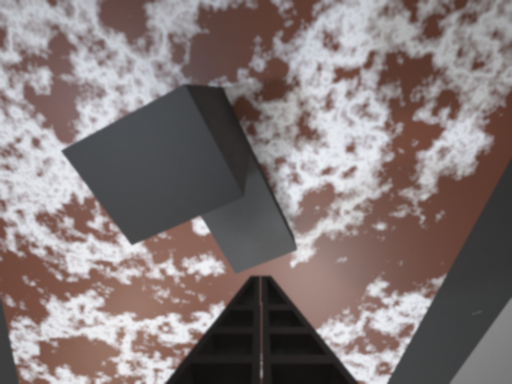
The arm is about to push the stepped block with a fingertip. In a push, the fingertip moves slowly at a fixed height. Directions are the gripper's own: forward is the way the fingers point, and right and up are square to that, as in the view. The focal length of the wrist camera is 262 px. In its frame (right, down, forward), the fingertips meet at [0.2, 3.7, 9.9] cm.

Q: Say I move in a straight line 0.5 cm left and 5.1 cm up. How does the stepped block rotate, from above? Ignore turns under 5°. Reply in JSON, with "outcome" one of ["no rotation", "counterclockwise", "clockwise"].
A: {"outcome": "counterclockwise"}

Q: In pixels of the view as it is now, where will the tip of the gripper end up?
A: [242, 156]

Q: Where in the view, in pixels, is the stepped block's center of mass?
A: [208, 171]

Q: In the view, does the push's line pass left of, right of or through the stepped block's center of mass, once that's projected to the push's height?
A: Right of it

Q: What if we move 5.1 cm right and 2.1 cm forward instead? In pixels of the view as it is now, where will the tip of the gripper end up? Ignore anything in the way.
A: [373, 255]

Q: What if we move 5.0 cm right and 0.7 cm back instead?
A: [404, 303]
